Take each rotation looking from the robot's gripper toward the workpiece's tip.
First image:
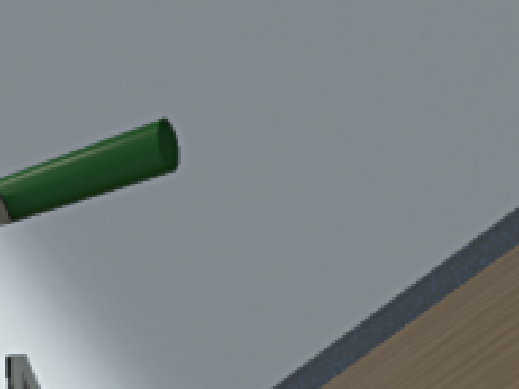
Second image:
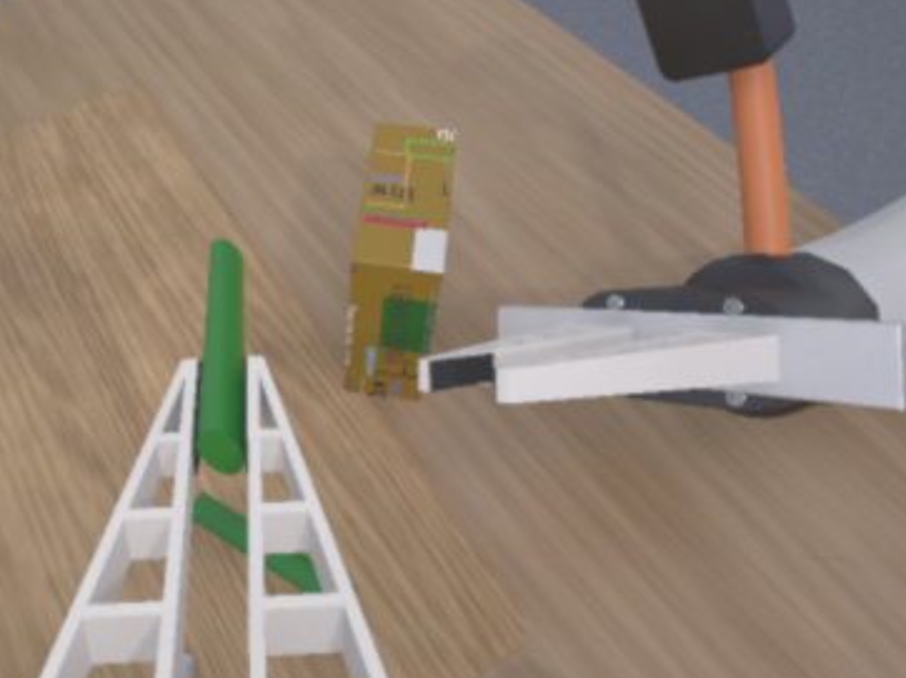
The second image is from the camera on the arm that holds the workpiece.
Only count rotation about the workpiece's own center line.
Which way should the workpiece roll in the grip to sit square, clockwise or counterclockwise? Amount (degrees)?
27° clockwise
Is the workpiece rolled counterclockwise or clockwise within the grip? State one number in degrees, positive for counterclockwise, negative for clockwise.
27
